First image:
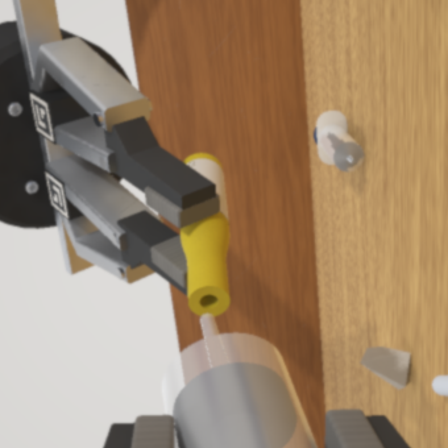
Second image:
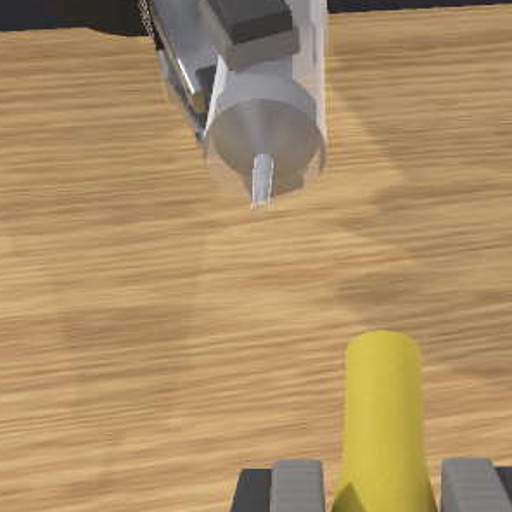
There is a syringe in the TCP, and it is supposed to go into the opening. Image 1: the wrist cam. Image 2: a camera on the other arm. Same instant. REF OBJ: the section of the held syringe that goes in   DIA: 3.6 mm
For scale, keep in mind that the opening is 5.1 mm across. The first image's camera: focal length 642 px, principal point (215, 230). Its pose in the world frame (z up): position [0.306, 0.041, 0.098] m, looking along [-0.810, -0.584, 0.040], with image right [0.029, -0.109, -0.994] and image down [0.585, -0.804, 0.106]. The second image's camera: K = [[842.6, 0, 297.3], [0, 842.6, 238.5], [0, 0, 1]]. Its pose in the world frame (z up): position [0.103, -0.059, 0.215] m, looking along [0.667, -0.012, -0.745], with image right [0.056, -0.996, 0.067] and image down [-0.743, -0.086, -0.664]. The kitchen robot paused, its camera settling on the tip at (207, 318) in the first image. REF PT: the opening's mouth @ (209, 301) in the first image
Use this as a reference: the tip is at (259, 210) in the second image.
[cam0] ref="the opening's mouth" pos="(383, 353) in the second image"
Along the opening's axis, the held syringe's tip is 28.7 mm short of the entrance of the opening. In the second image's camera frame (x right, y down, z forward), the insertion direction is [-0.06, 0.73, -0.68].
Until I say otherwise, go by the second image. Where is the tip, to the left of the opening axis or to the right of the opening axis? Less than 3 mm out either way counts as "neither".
left
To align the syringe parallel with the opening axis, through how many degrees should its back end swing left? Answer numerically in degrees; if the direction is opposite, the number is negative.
-3
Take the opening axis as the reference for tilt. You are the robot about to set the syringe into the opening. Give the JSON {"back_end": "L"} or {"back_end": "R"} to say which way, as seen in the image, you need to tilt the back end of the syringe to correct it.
{"back_end": "R"}
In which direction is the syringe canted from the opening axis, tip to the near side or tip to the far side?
near side
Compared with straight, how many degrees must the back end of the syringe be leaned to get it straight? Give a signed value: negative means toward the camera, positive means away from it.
-8°
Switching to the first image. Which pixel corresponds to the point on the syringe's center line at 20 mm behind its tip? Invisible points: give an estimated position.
(225, 386)
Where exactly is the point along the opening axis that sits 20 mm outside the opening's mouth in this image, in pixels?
(212, 357)
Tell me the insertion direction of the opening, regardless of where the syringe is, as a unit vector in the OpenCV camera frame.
[-0.05, -0.59, 0.81]
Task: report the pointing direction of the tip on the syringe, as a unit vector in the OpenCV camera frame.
[-0.19, -0.53, 0.82]
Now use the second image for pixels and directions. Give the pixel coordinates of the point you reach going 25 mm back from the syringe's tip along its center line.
(265, 135)
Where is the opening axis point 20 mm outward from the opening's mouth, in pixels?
(382, 255)
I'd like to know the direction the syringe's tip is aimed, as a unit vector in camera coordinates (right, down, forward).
[-0.01, 0.63, -0.78]
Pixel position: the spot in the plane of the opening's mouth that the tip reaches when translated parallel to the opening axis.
(242, 343)
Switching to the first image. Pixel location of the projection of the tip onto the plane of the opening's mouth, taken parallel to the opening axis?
(202, 238)
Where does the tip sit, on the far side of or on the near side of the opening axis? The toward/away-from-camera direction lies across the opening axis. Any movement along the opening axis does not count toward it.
near side
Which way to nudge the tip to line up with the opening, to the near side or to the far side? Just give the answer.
far side
